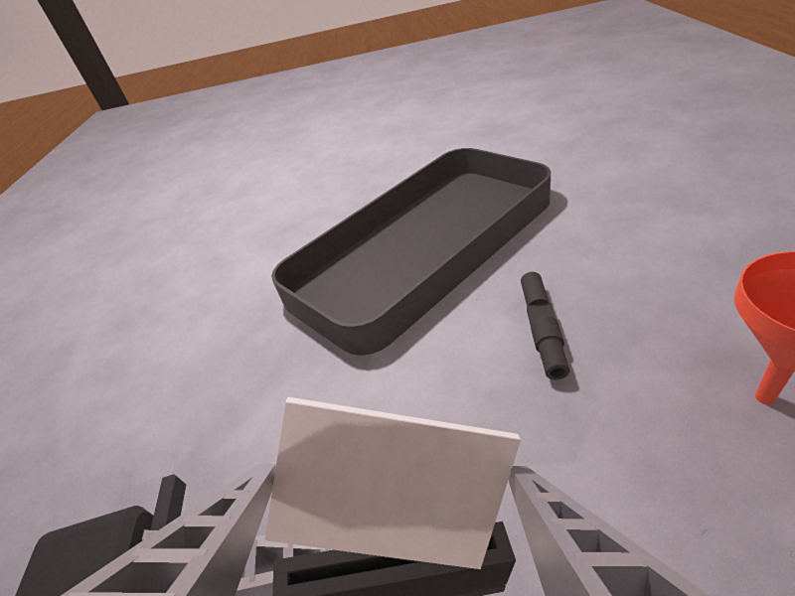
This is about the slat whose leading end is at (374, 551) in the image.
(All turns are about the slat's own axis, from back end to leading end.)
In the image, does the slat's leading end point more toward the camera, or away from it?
Away
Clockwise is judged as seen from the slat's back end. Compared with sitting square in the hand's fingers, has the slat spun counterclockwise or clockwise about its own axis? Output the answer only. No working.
Counterclockwise
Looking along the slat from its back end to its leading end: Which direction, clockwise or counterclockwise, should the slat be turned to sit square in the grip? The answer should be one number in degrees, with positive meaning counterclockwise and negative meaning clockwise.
-2
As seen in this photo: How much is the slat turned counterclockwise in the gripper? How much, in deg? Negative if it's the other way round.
2
